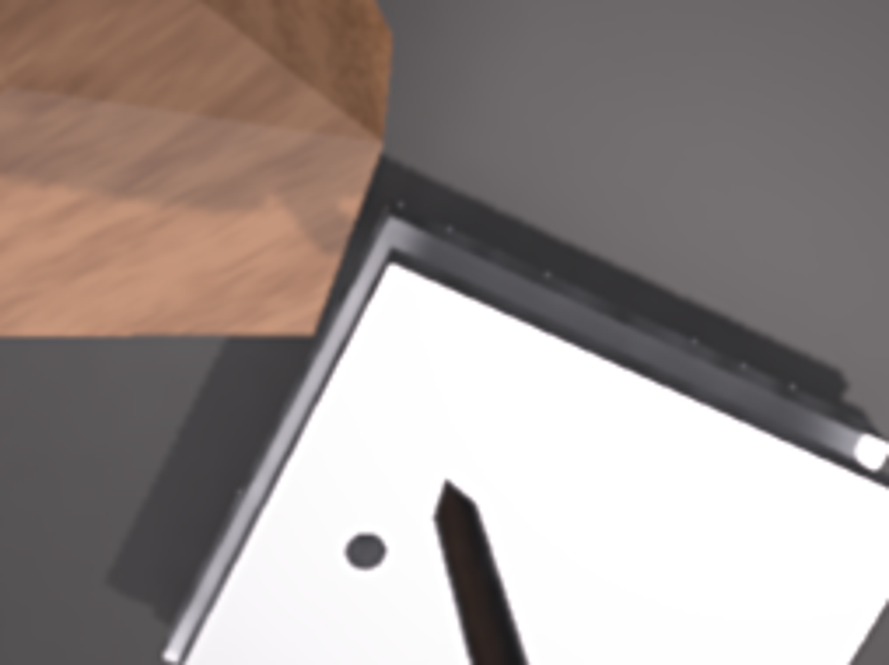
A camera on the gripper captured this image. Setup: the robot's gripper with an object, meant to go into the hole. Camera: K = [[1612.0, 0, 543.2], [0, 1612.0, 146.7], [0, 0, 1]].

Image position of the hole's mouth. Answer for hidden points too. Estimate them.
x=365, y=551

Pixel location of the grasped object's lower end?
x=446, y=479

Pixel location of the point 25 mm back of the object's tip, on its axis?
x=488, y=626

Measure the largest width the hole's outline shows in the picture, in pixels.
45 px

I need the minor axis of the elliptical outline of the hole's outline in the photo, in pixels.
40 px

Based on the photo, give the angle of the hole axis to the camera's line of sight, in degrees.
28 degrees

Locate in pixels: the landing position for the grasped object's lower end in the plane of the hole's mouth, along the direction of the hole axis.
x=431, y=320

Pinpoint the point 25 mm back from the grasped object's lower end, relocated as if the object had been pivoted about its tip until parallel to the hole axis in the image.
x=458, y=619

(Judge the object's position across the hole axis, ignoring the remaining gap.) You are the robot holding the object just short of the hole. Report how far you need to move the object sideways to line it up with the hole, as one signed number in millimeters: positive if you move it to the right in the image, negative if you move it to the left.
-8.8 mm

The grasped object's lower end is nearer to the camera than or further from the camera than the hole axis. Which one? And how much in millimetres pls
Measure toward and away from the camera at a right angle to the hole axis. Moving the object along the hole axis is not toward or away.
nearer, 30.3 mm

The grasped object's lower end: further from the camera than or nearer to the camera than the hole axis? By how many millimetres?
nearer, 30.3 mm

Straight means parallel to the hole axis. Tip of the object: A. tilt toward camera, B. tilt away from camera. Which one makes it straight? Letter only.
B

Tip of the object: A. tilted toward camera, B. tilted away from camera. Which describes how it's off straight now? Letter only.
A

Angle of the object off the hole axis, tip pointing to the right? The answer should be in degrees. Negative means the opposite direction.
-5

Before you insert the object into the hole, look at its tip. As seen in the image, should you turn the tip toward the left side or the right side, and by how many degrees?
The right side, 5 degrees
